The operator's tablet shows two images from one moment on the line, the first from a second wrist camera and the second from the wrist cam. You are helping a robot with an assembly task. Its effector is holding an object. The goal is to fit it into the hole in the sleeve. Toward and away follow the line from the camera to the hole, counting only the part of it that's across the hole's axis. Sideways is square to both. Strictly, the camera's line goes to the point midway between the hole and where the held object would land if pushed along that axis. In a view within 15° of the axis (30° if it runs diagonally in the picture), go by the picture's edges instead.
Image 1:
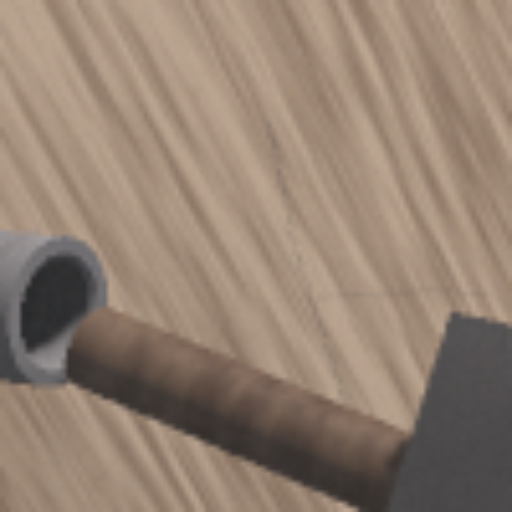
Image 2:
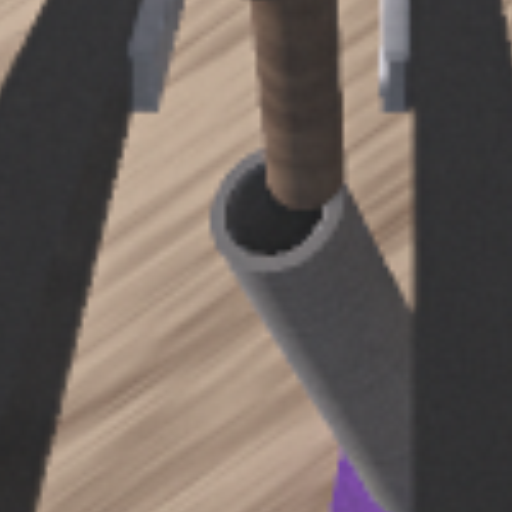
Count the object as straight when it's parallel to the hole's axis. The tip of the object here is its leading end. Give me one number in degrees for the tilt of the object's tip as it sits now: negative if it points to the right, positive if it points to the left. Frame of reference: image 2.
+12.5°

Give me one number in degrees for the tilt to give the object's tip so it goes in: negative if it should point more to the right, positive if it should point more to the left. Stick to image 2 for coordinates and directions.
-12.5°

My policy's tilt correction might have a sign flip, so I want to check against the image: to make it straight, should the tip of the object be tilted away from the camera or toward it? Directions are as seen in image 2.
The tip should be tilted toward the camera.

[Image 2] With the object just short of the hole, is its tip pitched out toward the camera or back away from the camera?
Back away from the camera

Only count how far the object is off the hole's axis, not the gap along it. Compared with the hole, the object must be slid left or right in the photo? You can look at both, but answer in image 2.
Left
